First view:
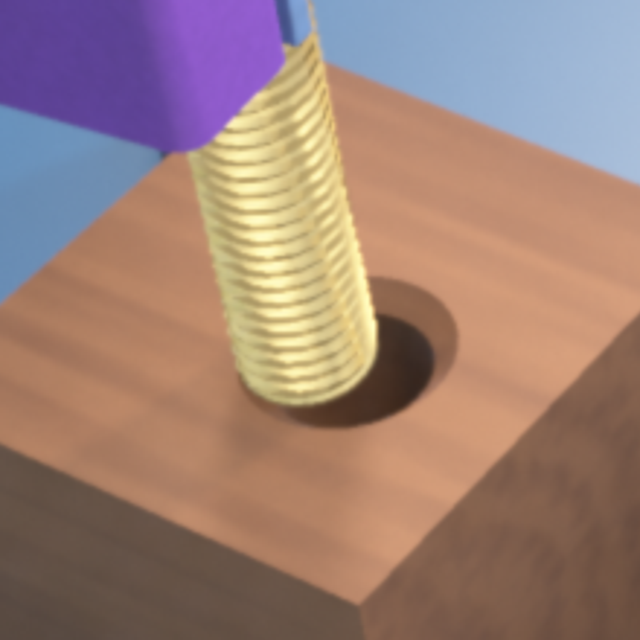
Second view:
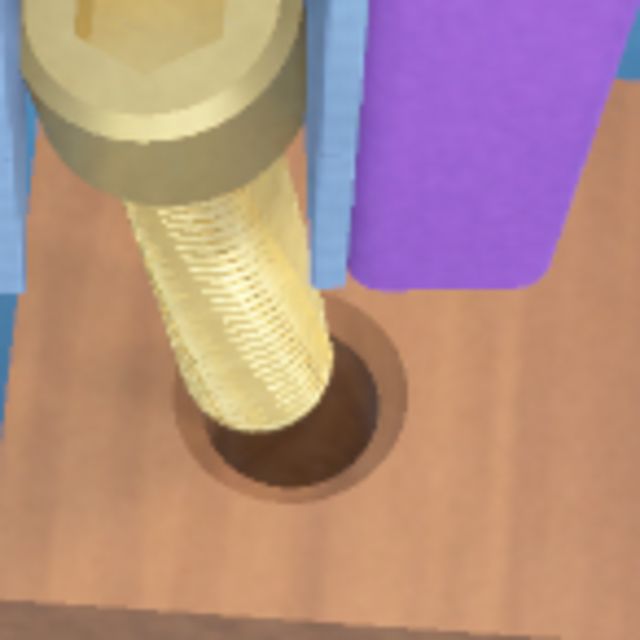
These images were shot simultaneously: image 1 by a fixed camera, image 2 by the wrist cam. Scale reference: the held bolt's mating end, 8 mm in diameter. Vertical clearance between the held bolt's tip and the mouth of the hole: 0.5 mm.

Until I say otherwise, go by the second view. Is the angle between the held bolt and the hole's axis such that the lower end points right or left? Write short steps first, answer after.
Lower end at (258, 365)
30 mm back along its center line: (189, 128)
If it were straight, that would be at (247, 90)
The difference has a component of 59.1 px left
At about 22.23 px/mm, that's 59.1 / 22.23 = 2.7 mm
Its tail end leans asin(2.7 / 30) = 5° that way, so its lower end points right
Answer: right
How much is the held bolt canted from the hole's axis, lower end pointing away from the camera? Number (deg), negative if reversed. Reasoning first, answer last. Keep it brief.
Lower end at (258, 365)
30 mm back along its center line: (189, 128)
If it were straight, that would be at (247, 90)
The difference has a component of 34.2 px closer to the camera
At about 19.68 px/mm, that's 34.2 / 19.68 = 1.7 mm
Its tail end leans asin(1.7 / 30) = 3° that way, so its lower end points farther from the camera
Answer: 3
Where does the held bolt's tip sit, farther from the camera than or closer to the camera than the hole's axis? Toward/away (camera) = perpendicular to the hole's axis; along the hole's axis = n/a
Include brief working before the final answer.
The second view: lower end at (258, 365), hole at (290, 394)
The first view: lower end at (307, 355), hole at (348, 351)
Let g be the gap along the axis, d the offset away from the second view's camera, and s the offset to the right in the second view
s ≈ -1.6 mm
In the second view it looks 1.6 mm out along the axis: 0.41 g + 0.91 d + 0.01 s = 1.6
In the first view it looks 0.2 mm out along the axis: 0.73 g + 0.43 d + 0.53 s = 0.2
Solving: g = 0.5 mm, d = 1.5 mm
Answer: farther
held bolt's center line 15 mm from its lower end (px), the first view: (269, 177)
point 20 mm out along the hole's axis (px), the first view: (298, 83)
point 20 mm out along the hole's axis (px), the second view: (286, 224)
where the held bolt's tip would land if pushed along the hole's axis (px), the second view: (258, 369)
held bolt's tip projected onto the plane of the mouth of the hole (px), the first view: (309, 362)
